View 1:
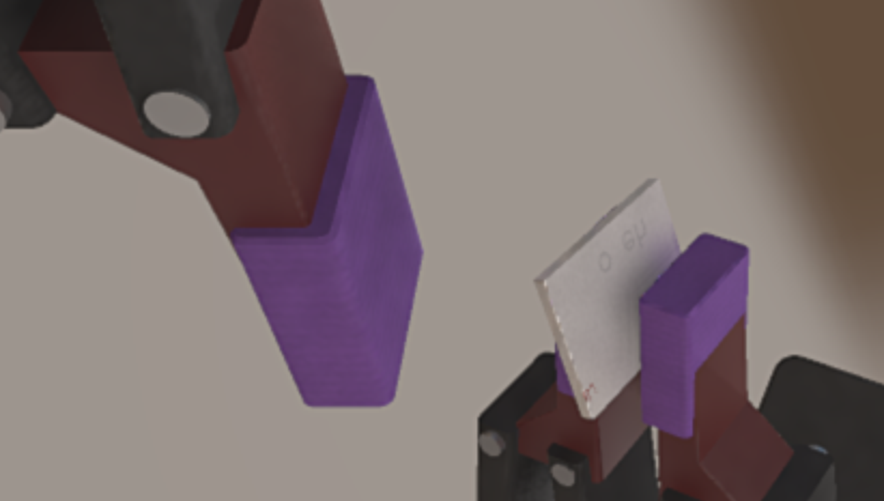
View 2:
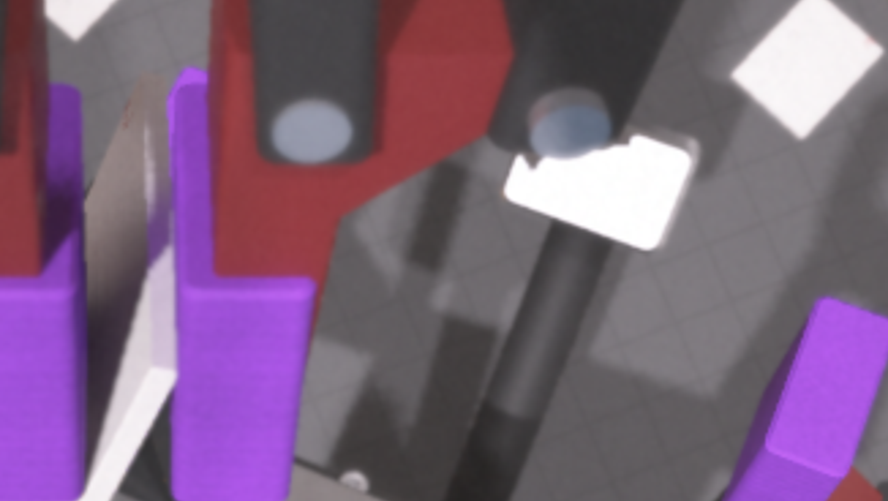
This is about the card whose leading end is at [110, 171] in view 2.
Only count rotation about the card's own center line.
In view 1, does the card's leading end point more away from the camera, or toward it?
toward

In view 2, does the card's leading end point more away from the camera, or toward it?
away

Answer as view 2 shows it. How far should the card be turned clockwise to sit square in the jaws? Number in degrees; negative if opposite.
-18
